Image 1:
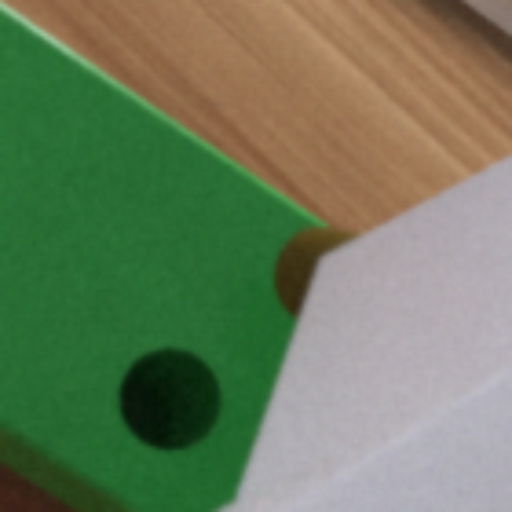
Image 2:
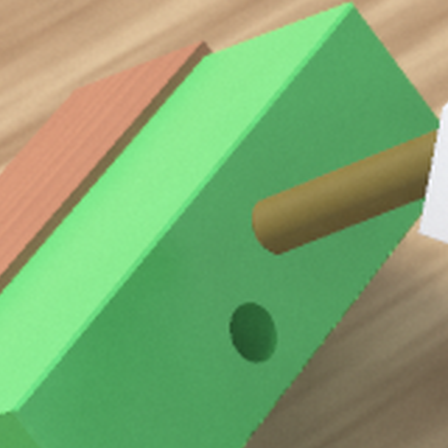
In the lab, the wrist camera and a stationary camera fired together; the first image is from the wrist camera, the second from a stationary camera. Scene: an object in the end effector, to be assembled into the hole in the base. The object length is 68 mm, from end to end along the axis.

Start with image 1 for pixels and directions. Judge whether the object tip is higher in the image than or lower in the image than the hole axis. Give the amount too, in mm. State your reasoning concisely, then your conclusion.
Tip at (314,273), hole at (170,399)
Gap along the axis ≈ 11.2 mm
Pushed straight in, it lands at (286,292)
Its miss has a component of 110.0 px up in the image
Scale that way ≈ 12.15 px/mm
Offset = 110.0 / 12.15 = 9.1 mm
So: higher, 9.1 mm
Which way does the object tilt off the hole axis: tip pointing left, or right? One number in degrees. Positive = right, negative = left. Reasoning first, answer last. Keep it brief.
Tip at (314,273)
10 mm back along its center line: (371,289)
If it were straight, that would be at (343,255)
The difference has a component of 29.6 px right
At about 13.42 px/mm, that's 29.6 / 13.42 = 2.2 mm
Its back end leans asin(2.2 / 10) = 13° that way, so its tip points left
So: -13
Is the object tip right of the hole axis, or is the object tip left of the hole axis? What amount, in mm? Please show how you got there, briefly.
Tip at (314,273), hole at (170,399)
Gap along the axis ≈ 11.2 mm
Pushed straight in, it lands at (286,292)
Its miss has a component of 115.0 px right
Scale that way ≈ 12.08 px/mm
Offset = 115.0 / 12.08 = 9.5 mm
So: right, 9.5 mm
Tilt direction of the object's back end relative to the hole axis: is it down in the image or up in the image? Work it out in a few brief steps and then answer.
Tip at (314,273)
10 mm back along its center line: (371,289)
If it were straight, that would be at (343,255)
The difference has a component of 32.6 px down in the image
At about 13.67 px/mm, that's 32.6 / 13.67 = 2.4 mm
Its back end leans asin(2.4 / 10) = 14° that way, so its tip points up in the image
So: down
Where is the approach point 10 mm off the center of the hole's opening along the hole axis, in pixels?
(188,389)
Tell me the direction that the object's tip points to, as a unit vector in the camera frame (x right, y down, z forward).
[-0.45, -0.17, 0.88]
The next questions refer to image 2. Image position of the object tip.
(264,229)
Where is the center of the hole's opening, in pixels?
(253,332)
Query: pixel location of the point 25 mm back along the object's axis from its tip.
(421,167)
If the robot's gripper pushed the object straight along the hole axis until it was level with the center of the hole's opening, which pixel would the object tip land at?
(210,246)
